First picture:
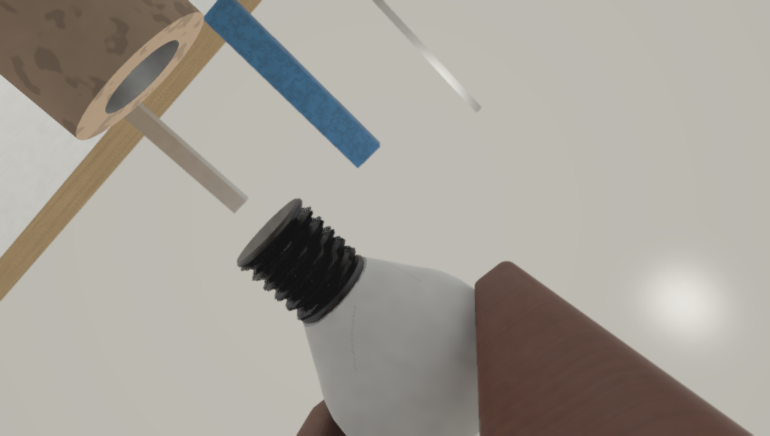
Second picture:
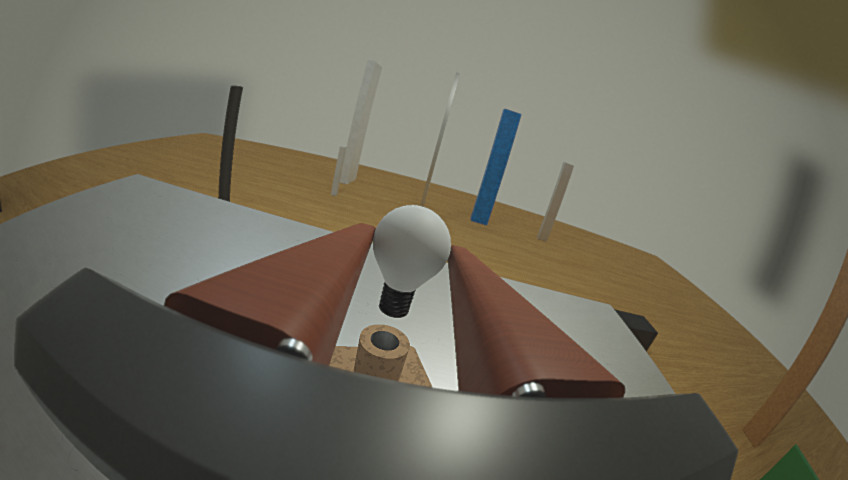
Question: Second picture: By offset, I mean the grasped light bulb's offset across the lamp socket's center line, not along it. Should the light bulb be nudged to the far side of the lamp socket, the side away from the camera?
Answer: Yes
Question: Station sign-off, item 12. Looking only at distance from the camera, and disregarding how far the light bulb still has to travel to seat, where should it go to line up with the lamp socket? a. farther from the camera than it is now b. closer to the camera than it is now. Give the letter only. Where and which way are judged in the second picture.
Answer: a
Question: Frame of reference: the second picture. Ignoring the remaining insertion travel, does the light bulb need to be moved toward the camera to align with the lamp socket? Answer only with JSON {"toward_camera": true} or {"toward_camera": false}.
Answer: {"toward_camera": false}
